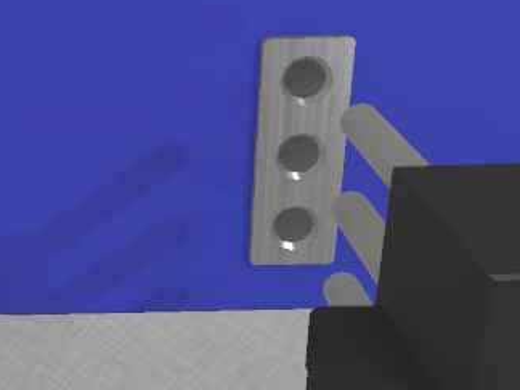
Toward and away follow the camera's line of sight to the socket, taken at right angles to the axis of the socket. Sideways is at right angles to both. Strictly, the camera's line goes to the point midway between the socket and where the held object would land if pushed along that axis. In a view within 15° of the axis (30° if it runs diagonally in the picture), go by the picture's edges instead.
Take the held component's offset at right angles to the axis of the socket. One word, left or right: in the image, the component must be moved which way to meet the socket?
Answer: left

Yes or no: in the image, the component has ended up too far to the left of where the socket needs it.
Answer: No

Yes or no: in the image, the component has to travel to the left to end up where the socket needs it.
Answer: Yes

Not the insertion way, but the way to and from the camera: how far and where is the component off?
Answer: 1 mm too close to the camera

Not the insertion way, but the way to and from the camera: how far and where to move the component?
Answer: 1 mm farther from the camera

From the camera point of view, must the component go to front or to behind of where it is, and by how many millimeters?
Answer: To behind, 1 mm
